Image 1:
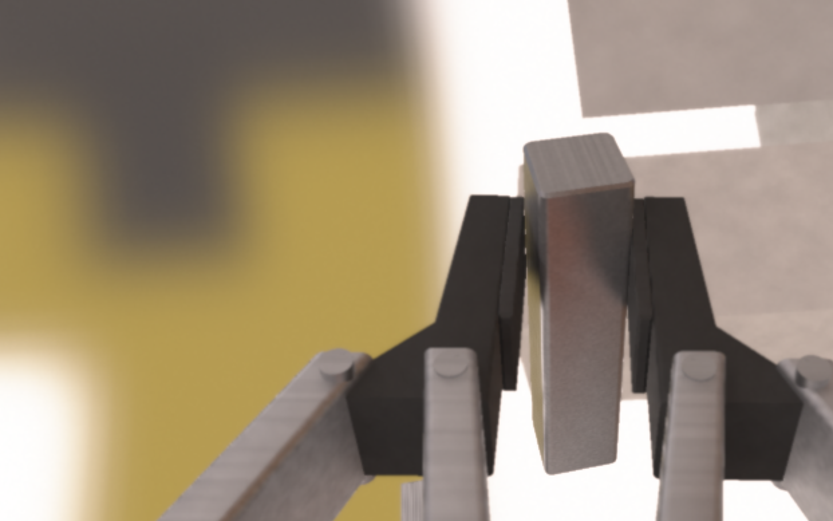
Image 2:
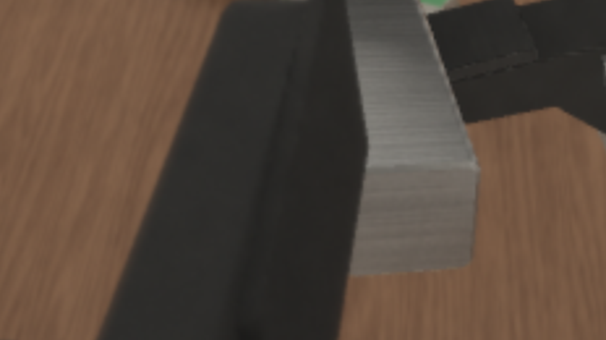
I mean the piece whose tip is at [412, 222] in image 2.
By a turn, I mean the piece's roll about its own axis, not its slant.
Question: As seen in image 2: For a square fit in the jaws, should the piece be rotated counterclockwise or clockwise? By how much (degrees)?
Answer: Counterclockwise, 14°

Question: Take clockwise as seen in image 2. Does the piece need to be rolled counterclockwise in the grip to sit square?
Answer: Yes

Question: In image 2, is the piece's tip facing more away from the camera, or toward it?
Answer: Toward

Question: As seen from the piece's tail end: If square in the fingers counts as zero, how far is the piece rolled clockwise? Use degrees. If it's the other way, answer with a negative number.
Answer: -14
